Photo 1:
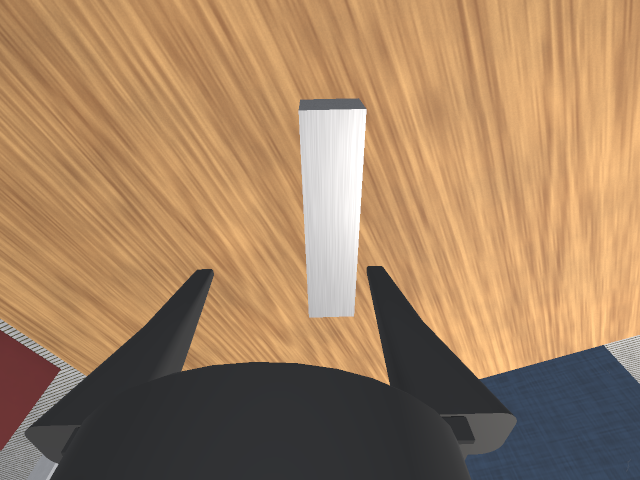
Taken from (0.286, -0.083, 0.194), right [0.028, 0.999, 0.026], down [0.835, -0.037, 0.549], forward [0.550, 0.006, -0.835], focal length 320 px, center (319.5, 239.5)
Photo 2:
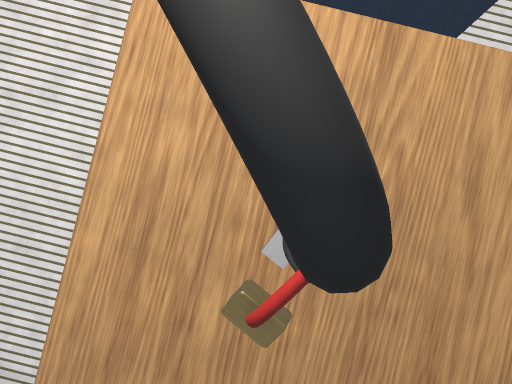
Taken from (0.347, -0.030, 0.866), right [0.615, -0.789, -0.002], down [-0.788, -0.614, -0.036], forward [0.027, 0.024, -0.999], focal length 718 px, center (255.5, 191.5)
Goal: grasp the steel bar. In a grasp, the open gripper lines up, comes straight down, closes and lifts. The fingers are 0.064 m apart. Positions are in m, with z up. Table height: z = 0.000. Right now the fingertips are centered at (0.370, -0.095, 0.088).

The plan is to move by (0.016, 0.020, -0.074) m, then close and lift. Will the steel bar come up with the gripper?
Yes
